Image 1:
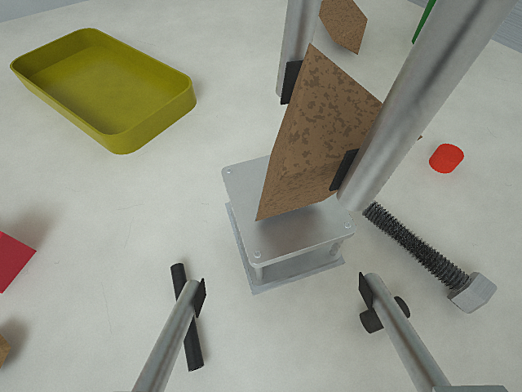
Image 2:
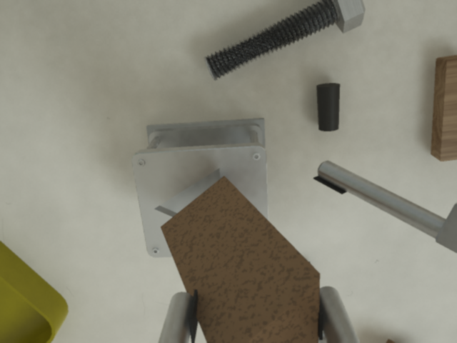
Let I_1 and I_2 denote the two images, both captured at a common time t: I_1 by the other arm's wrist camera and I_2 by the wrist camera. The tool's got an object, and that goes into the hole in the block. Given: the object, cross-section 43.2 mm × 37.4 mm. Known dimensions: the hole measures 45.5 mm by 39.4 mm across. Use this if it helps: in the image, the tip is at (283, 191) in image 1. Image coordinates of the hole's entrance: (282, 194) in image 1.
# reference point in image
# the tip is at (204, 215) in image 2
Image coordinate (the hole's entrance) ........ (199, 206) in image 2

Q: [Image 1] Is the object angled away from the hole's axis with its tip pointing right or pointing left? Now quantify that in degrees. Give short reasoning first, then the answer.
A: Tip at (283, 191)
50 mm back along its center line: (302, 165)
If it were straight, that would be at (288, 131)
The difference has a component of 16.5 px right
At about 2.25 px/mm, that's 16.5 / 2.25 = 7.3 mm
Its tail end leans asin(7.3 / 50) = 8° that way, so its tip points left
So: left, 8°
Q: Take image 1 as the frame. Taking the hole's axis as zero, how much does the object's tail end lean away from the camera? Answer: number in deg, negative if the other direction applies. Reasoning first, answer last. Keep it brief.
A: Tip at (283, 191)
50 mm back along its center line: (302, 165)
If it were straight, that would be at (288, 131)
The difference has a component of 27.8 px toward the camera
At about 1.66 px/mm, that's 27.8 / 1.66 = 16.7 mm
Its tail end leans asin(16.7 / 50) = 20° that way, so its tip points away from the camera
So: -20
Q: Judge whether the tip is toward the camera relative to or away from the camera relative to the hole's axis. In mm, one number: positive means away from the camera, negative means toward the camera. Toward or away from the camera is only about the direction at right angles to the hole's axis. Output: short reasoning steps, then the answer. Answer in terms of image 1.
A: Image 1: tip at (283, 191), hole at (282, 194)
Image 2: tip at (204, 215), hole at (199, 206)
Let g be the gap along the axis, d the offset away from image 1's camera, and s the offset to the right in image 1
s ≈ 0.4 mm
In image 1 it looks 1.5 mm out along the axis: 0.55 g + 0.83 d = 1.5
In image 2 it looks 3.9 mm across the axis (right is positive): -0.99 d + 0.15 s = 3.9
Solving: g = 8.6 mm, d = -3.9 mm
So: -3.9
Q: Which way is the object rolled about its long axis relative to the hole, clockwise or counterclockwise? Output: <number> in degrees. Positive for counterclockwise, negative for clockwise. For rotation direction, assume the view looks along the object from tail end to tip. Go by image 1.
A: 0
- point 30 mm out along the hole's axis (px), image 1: (284, 164)
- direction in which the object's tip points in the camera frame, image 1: [-0.09, 0.23, 0.97]
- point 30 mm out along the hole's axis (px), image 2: (193, 234)
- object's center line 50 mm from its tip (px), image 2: (238, 265)
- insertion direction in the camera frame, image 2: [0.03, -0.37, 0.93]
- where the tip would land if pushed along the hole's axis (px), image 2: (206, 208)
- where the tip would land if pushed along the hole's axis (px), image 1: (282, 199)
